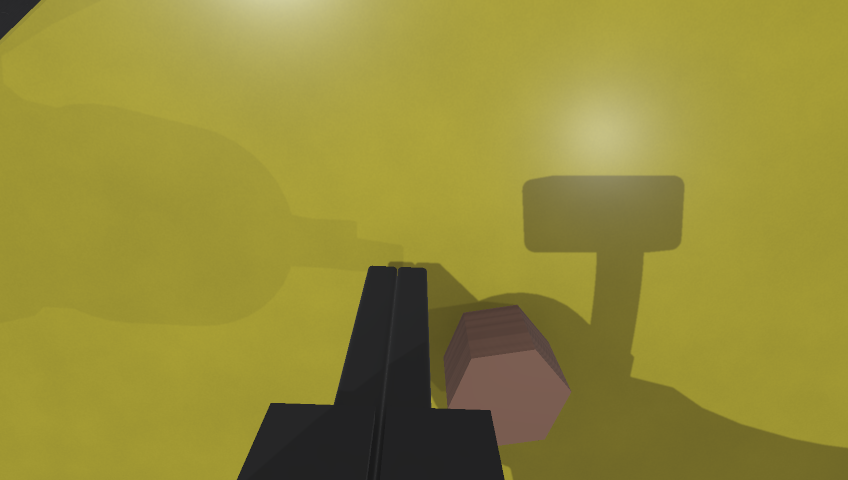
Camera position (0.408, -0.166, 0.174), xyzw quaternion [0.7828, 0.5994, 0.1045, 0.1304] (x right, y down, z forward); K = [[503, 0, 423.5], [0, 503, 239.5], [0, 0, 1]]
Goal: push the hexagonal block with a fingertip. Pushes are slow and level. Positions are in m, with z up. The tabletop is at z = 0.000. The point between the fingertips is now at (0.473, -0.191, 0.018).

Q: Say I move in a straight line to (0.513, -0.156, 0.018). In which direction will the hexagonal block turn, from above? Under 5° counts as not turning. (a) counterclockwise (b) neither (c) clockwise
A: c

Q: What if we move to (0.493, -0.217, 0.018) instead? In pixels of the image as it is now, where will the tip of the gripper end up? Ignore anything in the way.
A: (345, 349)

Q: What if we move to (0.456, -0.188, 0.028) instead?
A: (392, 245)
